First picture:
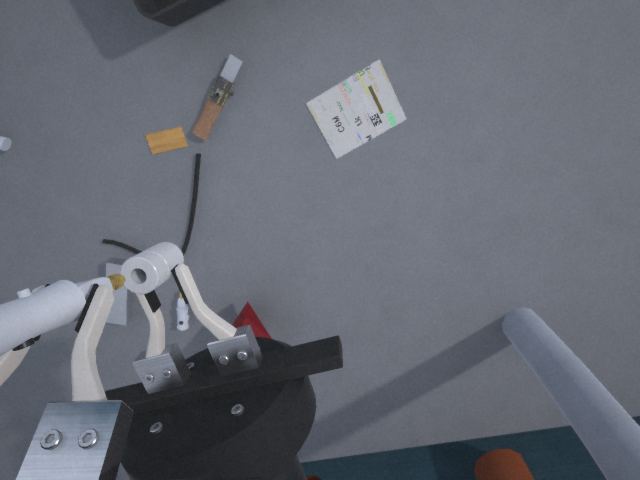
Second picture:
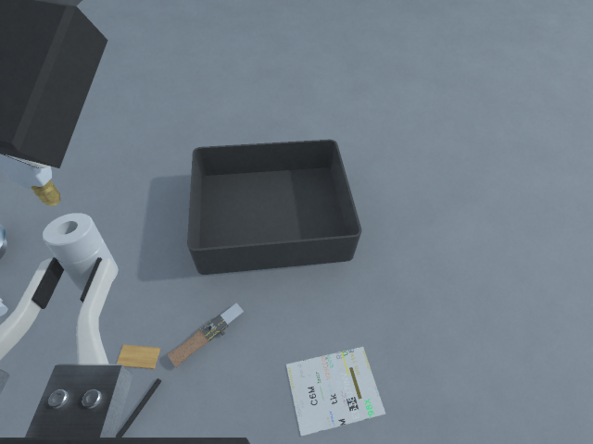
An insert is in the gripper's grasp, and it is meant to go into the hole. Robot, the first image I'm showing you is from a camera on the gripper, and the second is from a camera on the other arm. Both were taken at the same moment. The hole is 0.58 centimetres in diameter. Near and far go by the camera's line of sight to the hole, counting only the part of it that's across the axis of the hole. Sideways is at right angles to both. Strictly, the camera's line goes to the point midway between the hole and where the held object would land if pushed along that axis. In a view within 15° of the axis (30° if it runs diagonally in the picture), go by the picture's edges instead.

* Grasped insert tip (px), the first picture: (121, 279)
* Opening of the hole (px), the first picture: (138, 276)
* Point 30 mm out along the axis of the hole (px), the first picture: (84, 310)
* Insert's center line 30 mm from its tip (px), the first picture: (37, 313)
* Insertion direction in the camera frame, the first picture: [0.06, -0.23, 0.97]
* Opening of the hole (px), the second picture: (67, 227)
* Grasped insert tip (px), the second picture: (55, 202)
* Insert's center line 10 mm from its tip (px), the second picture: (32, 174)
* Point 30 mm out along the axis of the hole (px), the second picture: (13, 141)
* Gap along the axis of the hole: 8 mm
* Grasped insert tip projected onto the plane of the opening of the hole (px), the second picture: (67, 223)
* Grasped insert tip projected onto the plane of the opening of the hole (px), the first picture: (134, 271)
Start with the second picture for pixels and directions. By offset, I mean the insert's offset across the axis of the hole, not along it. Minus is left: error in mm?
1 mm
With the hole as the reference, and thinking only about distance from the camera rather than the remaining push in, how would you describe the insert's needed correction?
Closer to the camera
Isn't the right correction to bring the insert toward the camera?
Yes
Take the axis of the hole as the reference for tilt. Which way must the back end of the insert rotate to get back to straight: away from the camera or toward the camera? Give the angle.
Toward the camera, 10°
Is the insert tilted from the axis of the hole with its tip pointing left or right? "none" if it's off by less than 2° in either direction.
Right
